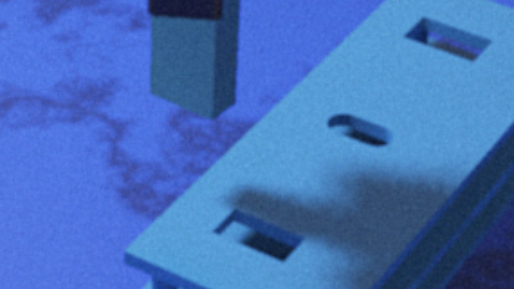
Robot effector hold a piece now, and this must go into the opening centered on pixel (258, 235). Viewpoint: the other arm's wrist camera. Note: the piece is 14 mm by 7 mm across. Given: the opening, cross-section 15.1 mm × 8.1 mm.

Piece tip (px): (192, 99)
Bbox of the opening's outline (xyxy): [211, 208, 305, 262]
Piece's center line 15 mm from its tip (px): (194, 23)
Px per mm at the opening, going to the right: 5.5
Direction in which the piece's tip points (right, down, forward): [0.01, 0.77, 0.64]
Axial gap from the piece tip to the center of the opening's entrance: 20.1 mm
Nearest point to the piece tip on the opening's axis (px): (266, 145)
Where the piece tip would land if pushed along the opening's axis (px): (188, 188)
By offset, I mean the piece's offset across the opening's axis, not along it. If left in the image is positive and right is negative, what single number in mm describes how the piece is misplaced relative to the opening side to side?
+13.6 mm
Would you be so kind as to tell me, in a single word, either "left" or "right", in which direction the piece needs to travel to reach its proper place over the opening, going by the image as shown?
right
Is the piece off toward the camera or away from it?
away
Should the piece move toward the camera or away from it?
toward
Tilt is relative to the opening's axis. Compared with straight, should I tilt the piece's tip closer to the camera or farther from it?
Farther from the camera.
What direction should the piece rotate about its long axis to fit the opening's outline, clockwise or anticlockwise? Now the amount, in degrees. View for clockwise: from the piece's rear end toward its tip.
Anticlockwise, 6°
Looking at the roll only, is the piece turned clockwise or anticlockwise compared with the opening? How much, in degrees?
Clockwise, 6°
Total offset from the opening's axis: 18.3 mm
